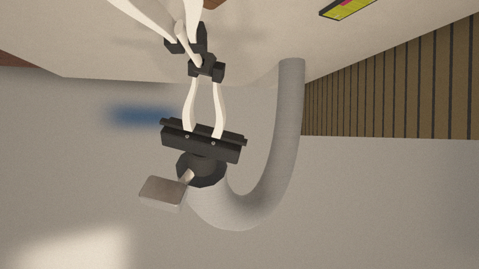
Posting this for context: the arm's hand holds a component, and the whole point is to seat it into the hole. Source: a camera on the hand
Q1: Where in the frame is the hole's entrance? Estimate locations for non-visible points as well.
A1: (202, 61)
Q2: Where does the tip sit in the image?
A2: (200, 64)
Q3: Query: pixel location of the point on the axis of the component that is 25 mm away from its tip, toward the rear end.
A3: (195, 55)
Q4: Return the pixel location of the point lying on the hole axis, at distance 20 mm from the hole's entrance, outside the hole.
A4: (196, 57)
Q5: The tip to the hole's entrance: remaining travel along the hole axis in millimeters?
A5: Hard to tell from this far: roughly 0 to 17 mm. A closer look would settle it.
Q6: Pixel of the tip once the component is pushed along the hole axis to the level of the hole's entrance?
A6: (201, 65)
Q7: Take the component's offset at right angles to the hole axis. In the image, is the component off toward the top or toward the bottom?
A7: Bottom
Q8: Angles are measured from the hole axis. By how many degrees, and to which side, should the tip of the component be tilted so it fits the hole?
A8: 4° to the right
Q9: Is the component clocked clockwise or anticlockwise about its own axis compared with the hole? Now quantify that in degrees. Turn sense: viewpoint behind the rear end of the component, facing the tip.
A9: Hard to tell from this view: somewhere between 10° clockwise and 23° anticlockwise. I'd look again from closer, or from another side.
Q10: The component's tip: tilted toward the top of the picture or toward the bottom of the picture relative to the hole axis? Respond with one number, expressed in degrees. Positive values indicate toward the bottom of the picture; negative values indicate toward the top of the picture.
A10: 6
